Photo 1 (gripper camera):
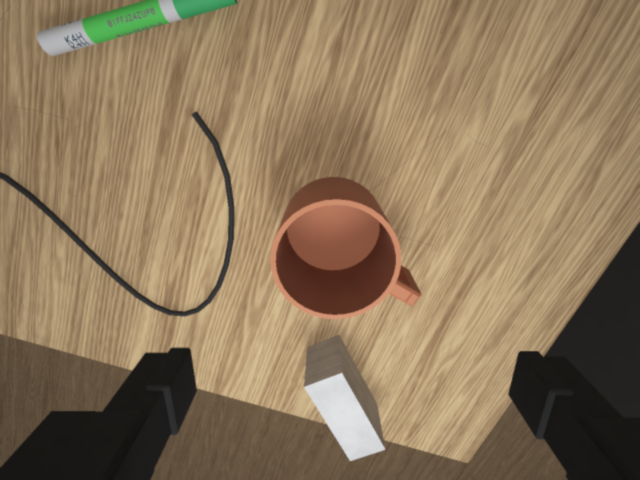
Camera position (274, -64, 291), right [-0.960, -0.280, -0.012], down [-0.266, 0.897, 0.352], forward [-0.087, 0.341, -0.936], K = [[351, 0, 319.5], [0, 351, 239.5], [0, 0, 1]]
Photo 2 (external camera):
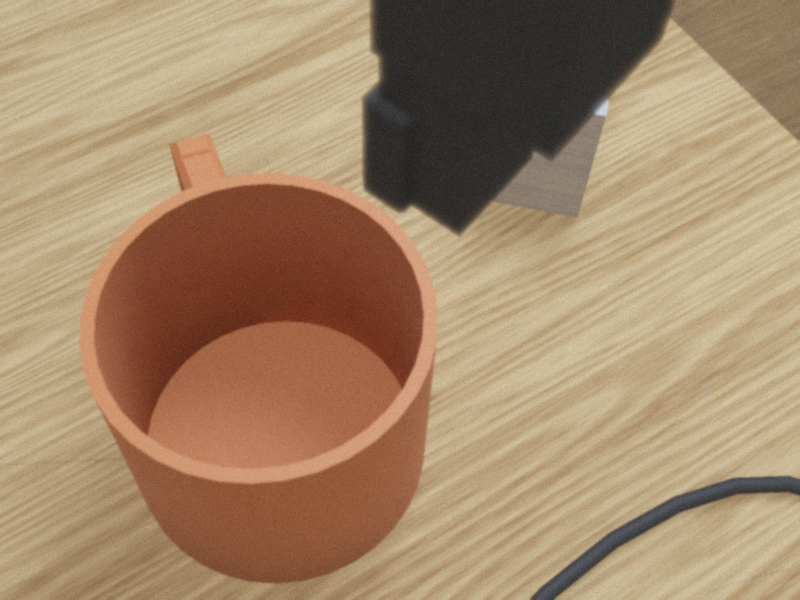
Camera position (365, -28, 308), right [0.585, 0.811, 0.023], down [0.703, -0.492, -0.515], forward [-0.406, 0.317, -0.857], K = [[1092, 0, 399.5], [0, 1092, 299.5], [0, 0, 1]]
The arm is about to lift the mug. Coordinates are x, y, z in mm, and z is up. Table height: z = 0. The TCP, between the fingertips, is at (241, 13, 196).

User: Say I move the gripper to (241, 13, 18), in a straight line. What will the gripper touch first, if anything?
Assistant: The mug
